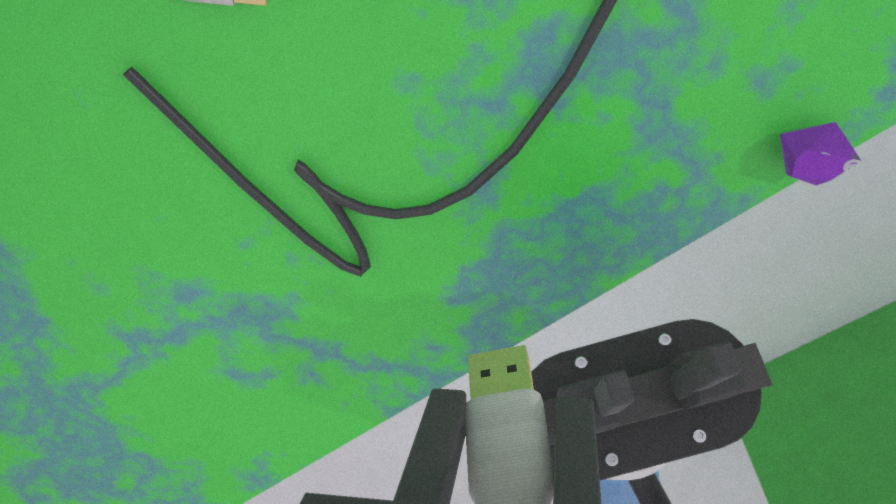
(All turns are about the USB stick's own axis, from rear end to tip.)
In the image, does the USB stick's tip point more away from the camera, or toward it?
Away
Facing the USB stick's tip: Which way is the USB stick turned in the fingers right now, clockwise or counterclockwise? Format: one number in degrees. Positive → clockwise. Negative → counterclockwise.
10
